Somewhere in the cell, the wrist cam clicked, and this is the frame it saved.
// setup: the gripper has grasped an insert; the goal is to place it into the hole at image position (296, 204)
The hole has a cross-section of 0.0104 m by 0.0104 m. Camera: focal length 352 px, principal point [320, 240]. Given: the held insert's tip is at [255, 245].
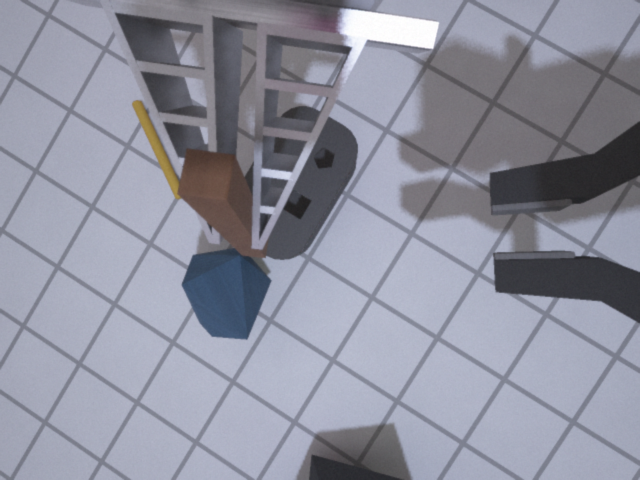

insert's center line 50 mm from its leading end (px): [231, 210]
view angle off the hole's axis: 10°
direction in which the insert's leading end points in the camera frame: [-0.05, 0.19, 0.98]
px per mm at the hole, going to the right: 2.1
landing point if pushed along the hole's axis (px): [270, 244]
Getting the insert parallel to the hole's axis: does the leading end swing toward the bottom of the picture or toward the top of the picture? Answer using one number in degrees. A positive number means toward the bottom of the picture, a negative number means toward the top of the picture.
-11
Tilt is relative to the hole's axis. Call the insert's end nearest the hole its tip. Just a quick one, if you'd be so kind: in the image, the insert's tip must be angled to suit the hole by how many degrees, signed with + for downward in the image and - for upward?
-11°
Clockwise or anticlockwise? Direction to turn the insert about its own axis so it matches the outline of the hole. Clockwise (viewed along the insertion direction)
clockwise
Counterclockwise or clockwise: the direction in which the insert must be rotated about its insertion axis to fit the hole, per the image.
clockwise
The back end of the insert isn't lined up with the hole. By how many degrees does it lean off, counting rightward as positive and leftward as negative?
+7°
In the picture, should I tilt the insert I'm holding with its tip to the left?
No
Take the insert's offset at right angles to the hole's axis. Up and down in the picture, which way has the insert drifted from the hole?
Down
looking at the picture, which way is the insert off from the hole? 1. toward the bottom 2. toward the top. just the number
1
